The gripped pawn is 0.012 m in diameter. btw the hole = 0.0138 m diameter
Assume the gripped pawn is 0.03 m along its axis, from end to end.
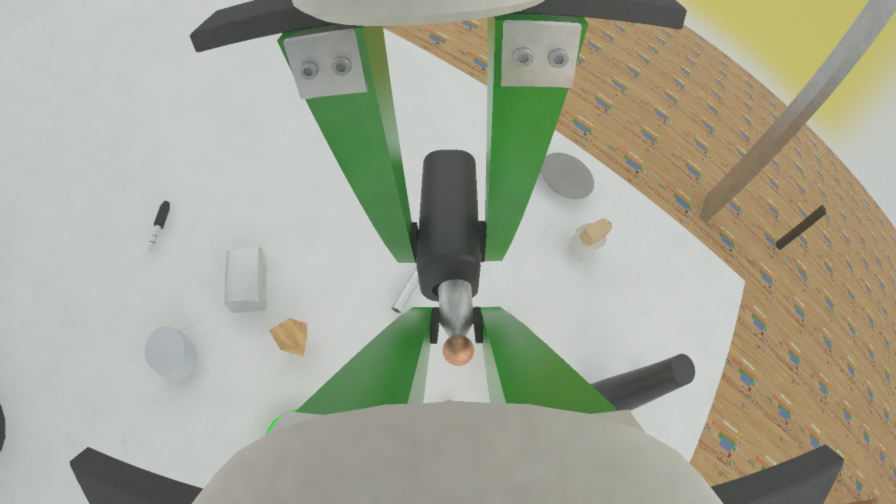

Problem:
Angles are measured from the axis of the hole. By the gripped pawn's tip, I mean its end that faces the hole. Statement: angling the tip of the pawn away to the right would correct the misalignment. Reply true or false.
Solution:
true
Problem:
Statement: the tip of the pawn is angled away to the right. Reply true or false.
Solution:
false
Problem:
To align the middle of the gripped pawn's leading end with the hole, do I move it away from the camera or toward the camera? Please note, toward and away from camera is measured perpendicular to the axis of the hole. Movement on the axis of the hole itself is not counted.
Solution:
away
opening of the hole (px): (449, 290)
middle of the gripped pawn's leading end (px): (454, 286)
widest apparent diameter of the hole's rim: 35 px
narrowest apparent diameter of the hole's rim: 16 px
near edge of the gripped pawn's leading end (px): (454, 279)
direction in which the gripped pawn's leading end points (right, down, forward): [-0.05, -0.80, 0.59]
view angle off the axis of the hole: 62.5°
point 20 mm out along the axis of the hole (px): (449, 339)
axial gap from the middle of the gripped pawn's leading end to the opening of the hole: 2.3 mm
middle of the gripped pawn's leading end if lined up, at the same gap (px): (449, 296)
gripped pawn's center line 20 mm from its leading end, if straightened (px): (454, 337)
